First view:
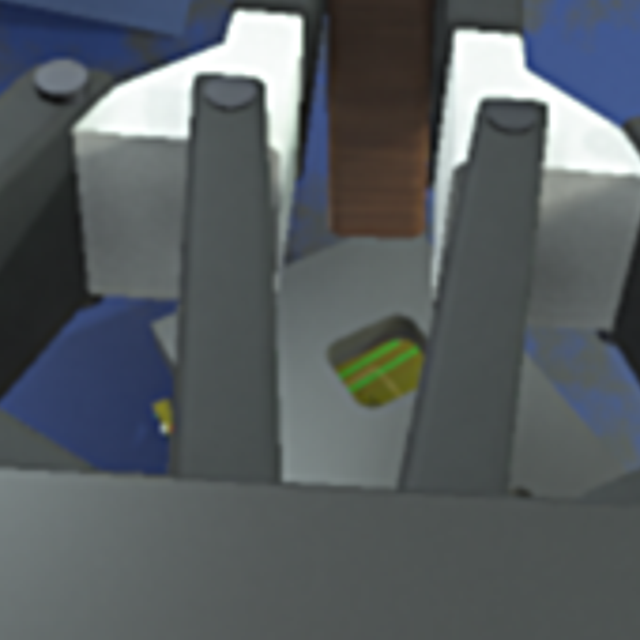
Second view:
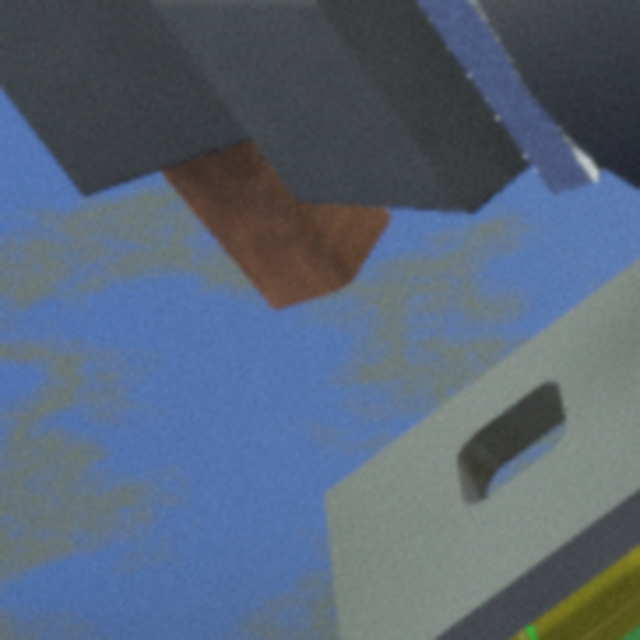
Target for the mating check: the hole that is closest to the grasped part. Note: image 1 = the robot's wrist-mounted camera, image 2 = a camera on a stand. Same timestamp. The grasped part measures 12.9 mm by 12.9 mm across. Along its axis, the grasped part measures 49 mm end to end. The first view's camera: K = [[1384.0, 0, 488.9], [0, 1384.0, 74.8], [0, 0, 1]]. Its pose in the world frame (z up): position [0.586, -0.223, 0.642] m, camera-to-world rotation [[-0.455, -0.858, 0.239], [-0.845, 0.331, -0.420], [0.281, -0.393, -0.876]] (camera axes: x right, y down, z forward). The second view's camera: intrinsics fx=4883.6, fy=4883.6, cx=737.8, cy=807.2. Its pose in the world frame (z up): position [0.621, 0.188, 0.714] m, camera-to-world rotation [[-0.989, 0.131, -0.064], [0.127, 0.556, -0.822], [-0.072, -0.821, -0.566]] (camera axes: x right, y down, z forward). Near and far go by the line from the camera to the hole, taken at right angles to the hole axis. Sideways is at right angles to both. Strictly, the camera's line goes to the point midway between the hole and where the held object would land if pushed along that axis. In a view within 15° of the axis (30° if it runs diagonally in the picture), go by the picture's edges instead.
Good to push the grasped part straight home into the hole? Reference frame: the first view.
No. Swing the grasped part's tail end 4.1° left and 2.1° away from the camera, pivoting on its tip. Roll it 31.6° counterclockwise, as seen from its tail end. Move the grasped part 0.0008 m left and 0.0015 m towards the camera. Then slide it straight in.

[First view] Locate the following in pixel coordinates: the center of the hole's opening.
(385, 359)

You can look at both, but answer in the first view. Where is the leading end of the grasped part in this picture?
(378, 203)

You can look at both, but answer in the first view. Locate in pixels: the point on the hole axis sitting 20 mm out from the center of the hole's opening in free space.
(377, 262)

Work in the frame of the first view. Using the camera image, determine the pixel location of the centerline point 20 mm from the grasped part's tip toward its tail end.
(380, 90)

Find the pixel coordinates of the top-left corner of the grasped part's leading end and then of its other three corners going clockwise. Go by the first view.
(334, 169), (426, 173), (424, 239), (326, 236)

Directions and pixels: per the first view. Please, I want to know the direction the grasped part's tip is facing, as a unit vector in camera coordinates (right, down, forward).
[-0.06, 0.78, 0.63]

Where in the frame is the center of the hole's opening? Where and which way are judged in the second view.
(511, 442)

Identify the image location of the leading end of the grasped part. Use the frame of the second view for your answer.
(331, 262)

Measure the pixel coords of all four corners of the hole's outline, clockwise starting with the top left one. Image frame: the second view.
(454, 448), (556, 372), (569, 437), (465, 514)

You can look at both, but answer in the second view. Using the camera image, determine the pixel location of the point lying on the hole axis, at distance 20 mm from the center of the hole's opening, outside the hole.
(396, 322)

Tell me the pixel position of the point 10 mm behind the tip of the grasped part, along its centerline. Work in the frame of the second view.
(276, 193)

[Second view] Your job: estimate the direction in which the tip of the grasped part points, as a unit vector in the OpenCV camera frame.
[0.55, 0.68, 0.48]

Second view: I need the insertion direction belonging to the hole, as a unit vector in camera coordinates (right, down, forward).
[0.60, 0.62, 0.51]

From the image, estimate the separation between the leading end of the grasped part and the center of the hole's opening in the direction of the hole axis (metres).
0.0296

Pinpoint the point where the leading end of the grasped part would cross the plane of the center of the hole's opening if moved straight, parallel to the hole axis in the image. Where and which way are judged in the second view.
(502, 442)

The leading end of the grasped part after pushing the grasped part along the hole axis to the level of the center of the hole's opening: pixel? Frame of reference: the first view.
(390, 351)
